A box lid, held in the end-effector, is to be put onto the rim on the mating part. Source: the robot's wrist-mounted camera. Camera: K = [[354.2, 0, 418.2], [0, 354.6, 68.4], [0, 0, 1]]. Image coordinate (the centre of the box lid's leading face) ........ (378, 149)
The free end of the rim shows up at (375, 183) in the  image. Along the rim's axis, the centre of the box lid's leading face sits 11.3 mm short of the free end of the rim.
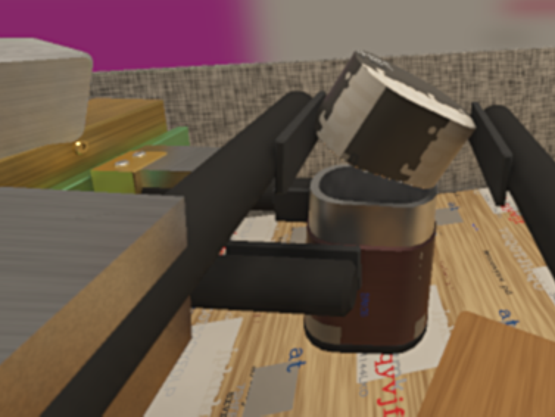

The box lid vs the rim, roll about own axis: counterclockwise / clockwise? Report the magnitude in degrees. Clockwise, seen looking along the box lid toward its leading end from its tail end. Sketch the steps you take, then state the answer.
Across its leading end, its midline runs from (313, 126) to (430, 167)
Matched to the rim, that would run from (315, 112) to (437, 183)
So it's rolled about 24° counterclockwise
Answer: 24° counterclockwise

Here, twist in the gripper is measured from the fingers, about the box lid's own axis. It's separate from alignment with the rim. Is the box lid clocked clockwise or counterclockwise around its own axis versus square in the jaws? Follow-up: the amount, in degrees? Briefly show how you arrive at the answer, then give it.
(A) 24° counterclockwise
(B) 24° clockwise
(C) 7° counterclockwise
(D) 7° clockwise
Across its leading end, its midline runs from (313, 126) to (430, 167)
Square in the fingers, that would run from (315, 112) to (437, 183)
So it's rolled about 24° counterclockwise
Answer: A

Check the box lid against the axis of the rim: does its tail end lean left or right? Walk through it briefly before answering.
Leading end at (378, 149)
20 mm back along its center line: (414, 95)
If it were straight, that would be at (382, 85)
The difference has a component of 32.4 px right
At about 3.4 px/mm, that's 32.4 / 3.4 = 9.5 mm
Its tail end leans asin(9.5 / 20) = 28° that way, so its leading end points left
Answer: right

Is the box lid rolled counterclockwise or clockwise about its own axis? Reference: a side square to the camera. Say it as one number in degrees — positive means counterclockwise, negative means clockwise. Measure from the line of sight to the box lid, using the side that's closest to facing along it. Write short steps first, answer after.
Across its leading end, its midline runs from (313, 126) to (430, 167)
Square to the camera, that would run from (319, 109) to (437, 189)
So it's rolled about 34° counterclockwise
Answer: 34

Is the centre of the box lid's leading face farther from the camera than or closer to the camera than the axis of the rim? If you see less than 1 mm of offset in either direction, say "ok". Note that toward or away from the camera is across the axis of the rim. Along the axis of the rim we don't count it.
ok

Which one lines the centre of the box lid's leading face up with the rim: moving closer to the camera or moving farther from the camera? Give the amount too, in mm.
0.1 mm farther
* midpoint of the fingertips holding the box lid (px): (398, 115)
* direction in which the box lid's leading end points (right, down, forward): [-0.55, 0.82, 0.15]
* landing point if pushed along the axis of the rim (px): (375, 183)
